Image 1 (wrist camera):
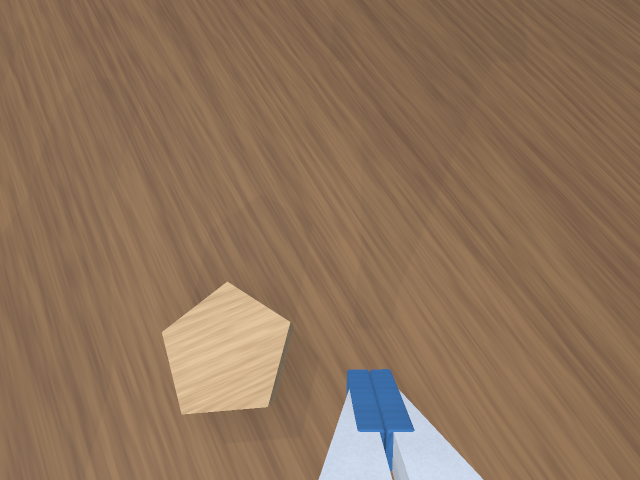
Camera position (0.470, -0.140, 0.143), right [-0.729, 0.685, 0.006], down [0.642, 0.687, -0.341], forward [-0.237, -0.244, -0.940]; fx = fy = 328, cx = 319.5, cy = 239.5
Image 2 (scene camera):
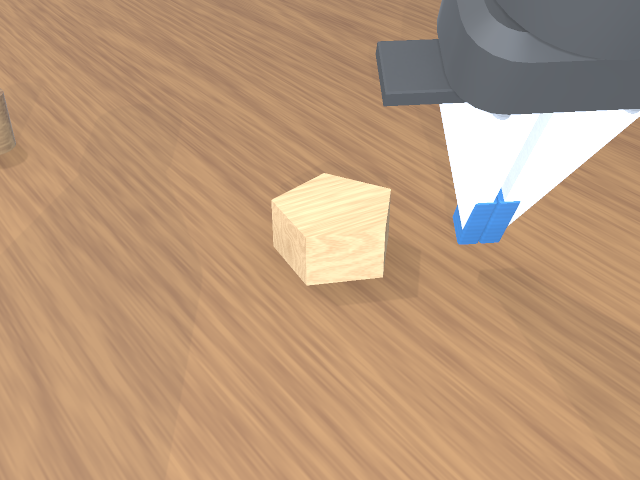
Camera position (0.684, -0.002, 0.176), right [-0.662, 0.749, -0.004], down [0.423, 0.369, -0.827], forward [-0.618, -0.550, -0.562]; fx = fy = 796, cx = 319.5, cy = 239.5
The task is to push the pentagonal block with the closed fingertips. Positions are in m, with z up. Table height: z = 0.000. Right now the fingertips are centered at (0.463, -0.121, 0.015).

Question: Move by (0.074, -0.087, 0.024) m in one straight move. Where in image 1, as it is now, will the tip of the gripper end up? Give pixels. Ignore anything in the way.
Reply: (3, 343)

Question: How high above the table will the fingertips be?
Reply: 0.038 m

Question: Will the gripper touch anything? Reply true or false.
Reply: true
